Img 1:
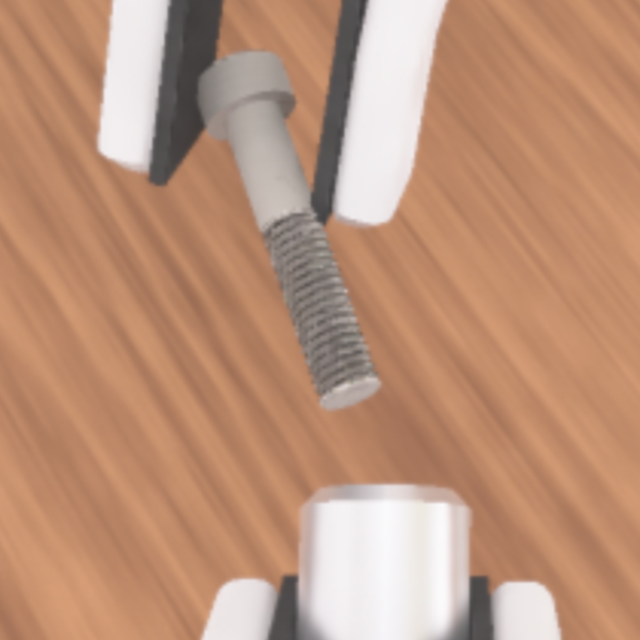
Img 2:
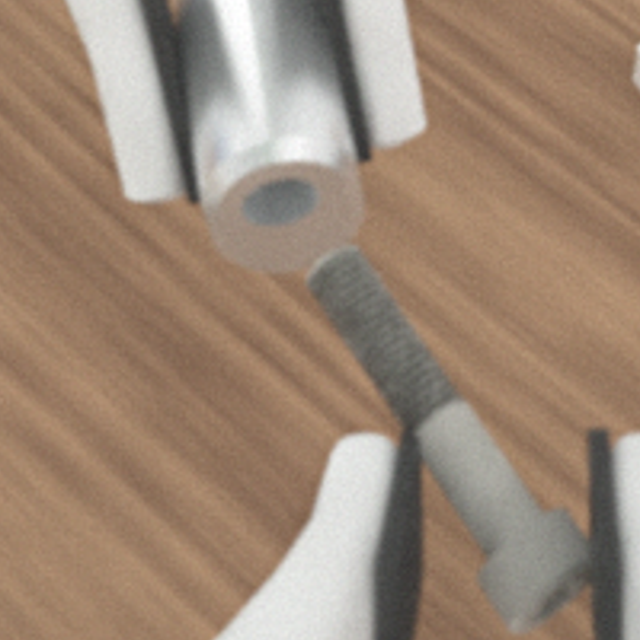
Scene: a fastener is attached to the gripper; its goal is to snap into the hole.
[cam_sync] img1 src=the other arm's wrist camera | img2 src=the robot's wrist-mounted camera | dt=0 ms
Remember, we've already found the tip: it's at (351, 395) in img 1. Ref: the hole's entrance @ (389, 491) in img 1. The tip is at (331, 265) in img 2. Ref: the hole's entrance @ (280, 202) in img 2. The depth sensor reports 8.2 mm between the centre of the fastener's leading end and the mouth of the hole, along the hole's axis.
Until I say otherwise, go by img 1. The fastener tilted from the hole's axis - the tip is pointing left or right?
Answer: Right
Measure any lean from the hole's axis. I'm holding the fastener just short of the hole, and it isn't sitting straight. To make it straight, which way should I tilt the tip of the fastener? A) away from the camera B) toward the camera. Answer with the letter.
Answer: A
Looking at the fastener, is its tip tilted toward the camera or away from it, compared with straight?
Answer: toward
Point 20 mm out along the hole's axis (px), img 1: (393, 266)
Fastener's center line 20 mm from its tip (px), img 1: (282, 203)
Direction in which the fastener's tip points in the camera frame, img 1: [0.36, 0.79, -0.50]
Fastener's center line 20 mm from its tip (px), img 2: (455, 447)
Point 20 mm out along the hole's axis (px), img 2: (314, 394)
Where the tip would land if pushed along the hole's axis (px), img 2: (317, 191)
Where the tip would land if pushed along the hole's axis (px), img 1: (348, 490)
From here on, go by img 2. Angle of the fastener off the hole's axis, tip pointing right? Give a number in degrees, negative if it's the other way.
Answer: -22
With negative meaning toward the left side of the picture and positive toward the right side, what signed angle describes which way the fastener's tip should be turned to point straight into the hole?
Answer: +22°
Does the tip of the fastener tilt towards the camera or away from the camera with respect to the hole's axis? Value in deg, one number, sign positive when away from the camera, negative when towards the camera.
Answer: -9
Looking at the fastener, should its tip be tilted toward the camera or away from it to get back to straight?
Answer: away
